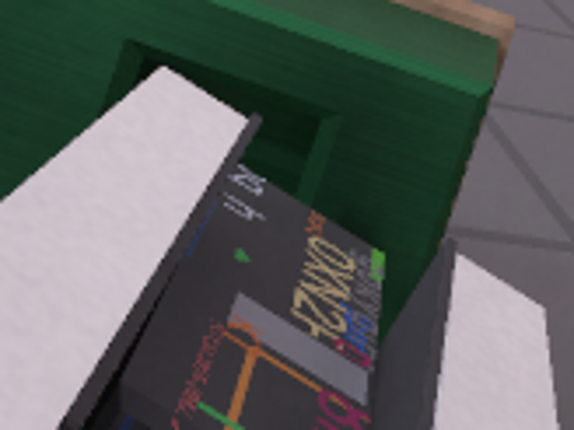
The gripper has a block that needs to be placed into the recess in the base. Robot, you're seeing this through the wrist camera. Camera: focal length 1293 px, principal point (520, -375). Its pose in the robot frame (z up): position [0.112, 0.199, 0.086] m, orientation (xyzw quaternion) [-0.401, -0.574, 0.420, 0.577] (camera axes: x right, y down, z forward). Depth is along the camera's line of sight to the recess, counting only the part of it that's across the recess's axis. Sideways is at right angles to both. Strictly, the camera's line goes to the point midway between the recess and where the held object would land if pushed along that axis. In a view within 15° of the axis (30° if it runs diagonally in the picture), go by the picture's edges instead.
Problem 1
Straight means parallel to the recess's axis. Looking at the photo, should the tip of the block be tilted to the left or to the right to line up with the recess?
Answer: To the right.

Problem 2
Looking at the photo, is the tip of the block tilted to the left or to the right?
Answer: To the left.

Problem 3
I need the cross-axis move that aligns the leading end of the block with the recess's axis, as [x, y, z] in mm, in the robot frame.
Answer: [0.0, -8.2, 4.7]

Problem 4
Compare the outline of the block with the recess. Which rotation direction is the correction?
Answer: Counterclockwise

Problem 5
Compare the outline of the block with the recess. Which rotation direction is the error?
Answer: Clockwise

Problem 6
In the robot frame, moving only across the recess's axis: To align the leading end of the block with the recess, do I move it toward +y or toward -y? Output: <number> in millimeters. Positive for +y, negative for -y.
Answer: -8.2

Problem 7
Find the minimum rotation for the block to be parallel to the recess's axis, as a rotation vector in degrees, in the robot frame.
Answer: [0, 6, -3]

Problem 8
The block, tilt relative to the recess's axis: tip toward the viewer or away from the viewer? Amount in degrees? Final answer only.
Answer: away, 6.4°

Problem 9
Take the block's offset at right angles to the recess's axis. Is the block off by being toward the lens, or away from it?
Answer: Away from the lens, 3.3 mm.

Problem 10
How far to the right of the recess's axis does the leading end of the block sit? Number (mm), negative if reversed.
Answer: 8.8

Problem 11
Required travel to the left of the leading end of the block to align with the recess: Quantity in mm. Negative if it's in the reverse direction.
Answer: 8.8
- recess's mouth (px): (208, 150)
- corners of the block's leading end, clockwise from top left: (235, 169), (371, 254), (325, 331), (187, 246)
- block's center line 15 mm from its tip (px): (254, 333)
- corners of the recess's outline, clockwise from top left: (137, 61), (318, 126), (279, 238), (98, 174)
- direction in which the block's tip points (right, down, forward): [-0.07, 0.11, 0.99]
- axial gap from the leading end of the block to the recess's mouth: 1.8 mm
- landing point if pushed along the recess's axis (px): (284, 240)
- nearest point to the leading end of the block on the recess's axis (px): (202, 158)
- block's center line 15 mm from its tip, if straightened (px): (235, 352)
